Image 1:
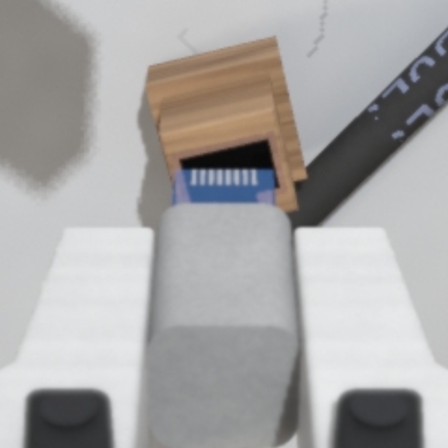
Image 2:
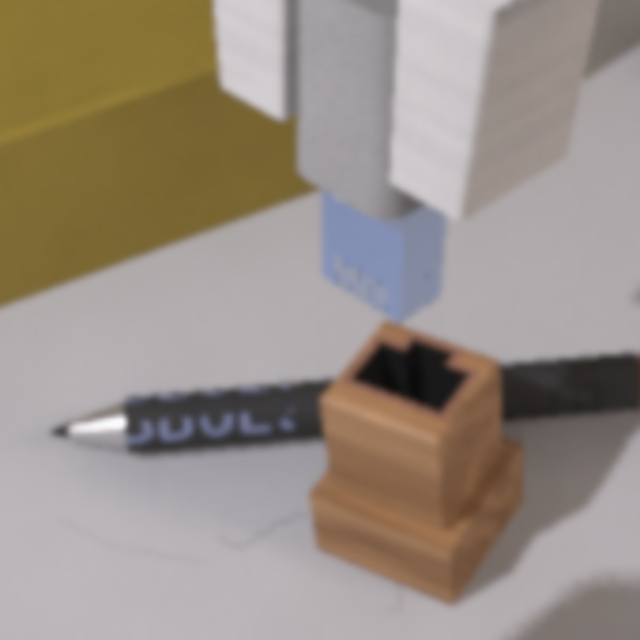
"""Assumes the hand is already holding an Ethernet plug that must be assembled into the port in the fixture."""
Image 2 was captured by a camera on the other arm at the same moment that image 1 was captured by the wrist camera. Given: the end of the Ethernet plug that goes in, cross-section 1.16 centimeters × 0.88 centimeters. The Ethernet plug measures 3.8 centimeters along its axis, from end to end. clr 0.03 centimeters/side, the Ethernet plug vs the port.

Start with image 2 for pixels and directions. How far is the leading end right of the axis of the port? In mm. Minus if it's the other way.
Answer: -2.5
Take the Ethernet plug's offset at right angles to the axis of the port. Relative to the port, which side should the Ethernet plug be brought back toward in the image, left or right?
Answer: Right
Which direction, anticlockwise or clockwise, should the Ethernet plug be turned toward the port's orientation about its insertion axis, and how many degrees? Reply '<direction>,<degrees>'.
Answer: anticlockwise,13
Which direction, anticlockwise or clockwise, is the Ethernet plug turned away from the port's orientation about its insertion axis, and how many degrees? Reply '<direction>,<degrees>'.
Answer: clockwise,13
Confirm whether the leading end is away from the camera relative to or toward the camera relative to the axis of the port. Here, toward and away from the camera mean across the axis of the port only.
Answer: Toward
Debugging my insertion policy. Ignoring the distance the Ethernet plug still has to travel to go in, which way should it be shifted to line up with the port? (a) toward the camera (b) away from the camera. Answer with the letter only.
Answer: b
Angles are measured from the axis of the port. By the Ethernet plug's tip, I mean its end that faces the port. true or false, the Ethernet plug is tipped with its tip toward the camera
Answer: true
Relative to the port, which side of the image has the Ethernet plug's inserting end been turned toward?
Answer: Left
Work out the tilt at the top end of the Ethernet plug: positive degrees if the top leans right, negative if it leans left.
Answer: +6°
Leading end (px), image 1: (224, 192)
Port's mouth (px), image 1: (229, 173)
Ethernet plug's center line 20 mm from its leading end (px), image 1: (224, 284)
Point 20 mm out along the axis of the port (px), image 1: (232, 234)
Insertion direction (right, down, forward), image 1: [-0.01, -0.42, 0.91]
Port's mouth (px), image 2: (410, 377)
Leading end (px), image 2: (380, 287)
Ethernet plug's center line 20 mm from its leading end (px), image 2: (387, 131)
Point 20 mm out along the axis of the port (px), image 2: (401, 248)
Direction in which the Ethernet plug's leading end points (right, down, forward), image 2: [-0.03, 0.77, 0.64]
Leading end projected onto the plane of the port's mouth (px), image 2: (390, 402)
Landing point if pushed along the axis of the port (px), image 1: (222, 141)
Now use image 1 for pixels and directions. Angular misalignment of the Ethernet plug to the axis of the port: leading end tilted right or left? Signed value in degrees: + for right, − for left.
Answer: 1
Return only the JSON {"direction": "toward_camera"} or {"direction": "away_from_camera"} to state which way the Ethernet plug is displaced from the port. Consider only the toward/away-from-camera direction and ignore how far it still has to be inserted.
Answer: {"direction": "toward_camera"}
